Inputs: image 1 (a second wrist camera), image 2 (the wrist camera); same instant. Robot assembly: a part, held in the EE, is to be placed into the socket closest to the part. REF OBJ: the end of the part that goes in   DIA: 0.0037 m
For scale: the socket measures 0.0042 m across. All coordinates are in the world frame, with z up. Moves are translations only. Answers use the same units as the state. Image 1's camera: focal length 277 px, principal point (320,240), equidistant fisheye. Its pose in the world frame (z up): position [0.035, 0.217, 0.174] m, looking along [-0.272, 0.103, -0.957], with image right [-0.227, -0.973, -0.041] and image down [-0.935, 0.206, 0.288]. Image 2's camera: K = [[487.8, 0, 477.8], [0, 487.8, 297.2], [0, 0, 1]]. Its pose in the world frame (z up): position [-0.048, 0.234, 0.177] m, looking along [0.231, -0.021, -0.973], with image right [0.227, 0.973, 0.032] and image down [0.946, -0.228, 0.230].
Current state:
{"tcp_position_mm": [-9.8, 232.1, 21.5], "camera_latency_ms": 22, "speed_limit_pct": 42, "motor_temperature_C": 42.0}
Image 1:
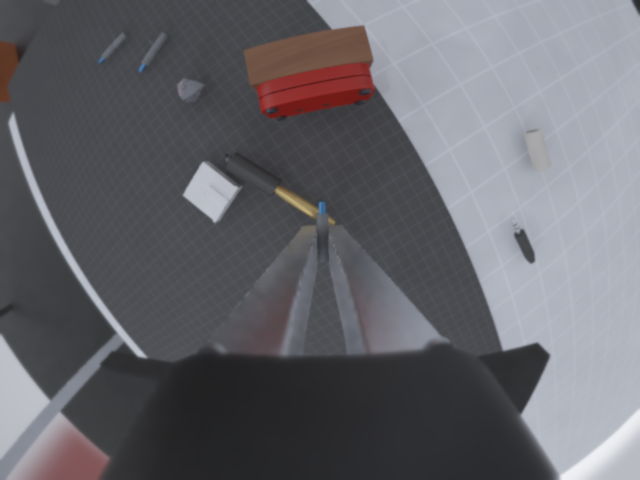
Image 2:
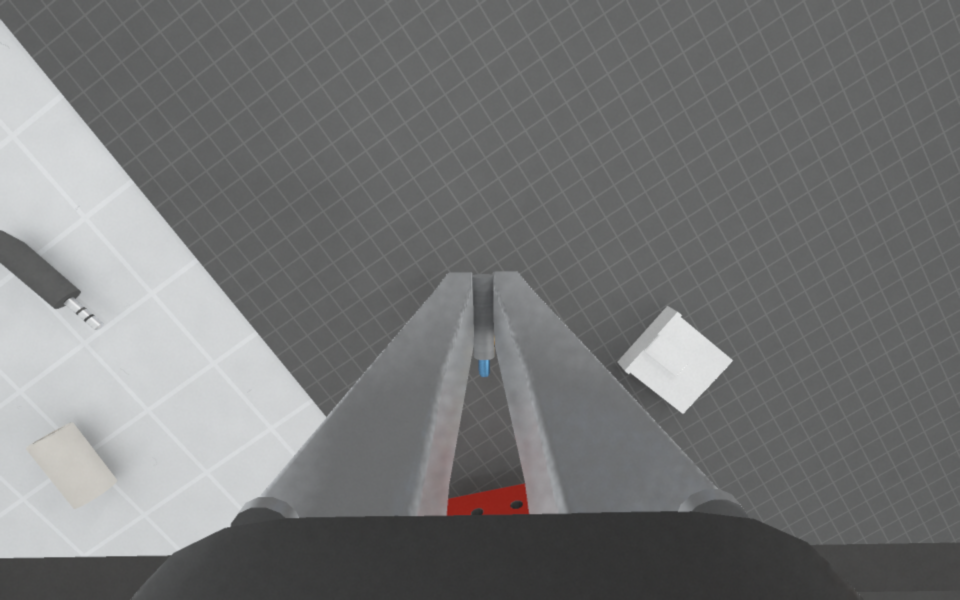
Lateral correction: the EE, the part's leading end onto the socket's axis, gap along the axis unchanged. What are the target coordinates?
[-9.8, 233.6, 20.6]
